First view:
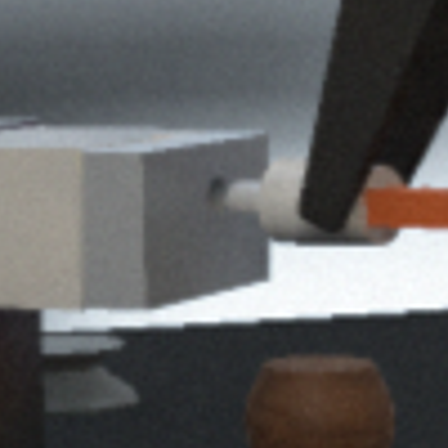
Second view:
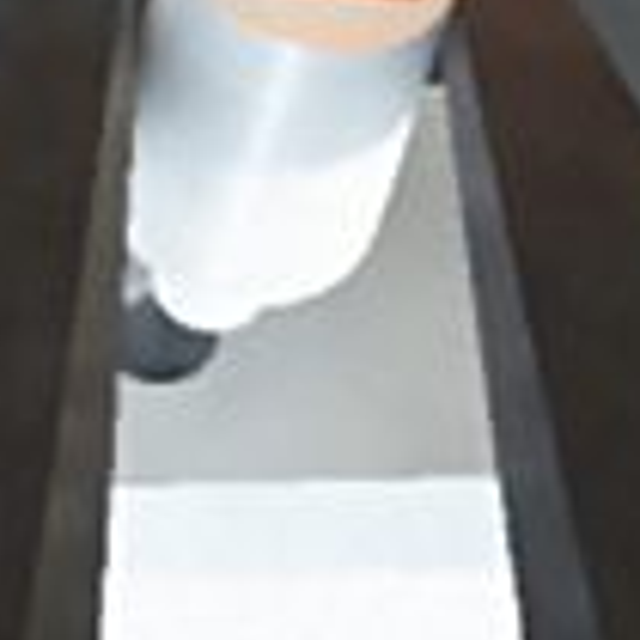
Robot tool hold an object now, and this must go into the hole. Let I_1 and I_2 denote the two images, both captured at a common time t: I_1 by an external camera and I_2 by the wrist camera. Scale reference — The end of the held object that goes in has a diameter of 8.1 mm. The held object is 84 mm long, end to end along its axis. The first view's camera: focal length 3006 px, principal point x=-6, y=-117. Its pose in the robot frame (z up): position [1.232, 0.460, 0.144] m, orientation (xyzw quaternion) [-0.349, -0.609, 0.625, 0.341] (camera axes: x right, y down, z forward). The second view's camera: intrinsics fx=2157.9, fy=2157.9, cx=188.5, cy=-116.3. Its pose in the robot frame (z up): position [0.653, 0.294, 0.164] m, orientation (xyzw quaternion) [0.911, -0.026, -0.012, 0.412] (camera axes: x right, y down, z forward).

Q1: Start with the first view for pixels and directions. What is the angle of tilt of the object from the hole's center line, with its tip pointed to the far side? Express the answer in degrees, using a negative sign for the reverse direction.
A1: 13
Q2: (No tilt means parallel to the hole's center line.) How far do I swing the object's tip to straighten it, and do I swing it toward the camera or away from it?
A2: 13°, toward the camera
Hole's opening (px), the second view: x=162, y=331
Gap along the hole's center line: 7 mm
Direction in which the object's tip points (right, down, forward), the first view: [-0.72, 0.04, 0.70]
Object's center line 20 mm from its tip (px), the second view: x=259, y=122
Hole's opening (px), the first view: x=217, y=196
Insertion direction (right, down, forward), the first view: [-0.85, 0.03, 0.52]
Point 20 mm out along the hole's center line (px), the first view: x=299, y=199
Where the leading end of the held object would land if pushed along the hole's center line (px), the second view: x=211, y=329
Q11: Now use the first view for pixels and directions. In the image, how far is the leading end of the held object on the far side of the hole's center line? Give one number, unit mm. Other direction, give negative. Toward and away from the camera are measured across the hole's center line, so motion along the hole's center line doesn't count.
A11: -4
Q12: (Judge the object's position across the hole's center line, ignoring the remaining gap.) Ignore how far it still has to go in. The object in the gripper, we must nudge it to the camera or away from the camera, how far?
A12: Away from the camera, 4 mm.
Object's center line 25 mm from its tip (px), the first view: x=329, y=203
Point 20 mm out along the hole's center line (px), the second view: x=142, y=179
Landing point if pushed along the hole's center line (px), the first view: x=209, y=198
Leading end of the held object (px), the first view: x=237, y=199
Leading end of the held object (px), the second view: x=206, y=280
